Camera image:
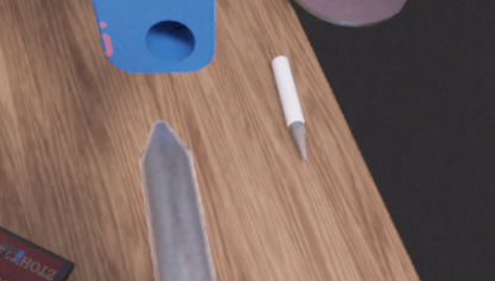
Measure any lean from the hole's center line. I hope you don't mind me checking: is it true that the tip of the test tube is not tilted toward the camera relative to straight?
Yes

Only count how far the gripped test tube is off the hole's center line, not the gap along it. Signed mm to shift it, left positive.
-1.4 mm

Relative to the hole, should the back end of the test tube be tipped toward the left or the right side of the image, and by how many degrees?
Toward the left side, 9.2 degrees

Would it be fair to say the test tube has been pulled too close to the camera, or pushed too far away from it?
pushed

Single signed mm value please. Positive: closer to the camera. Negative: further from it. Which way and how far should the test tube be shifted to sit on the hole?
1.6
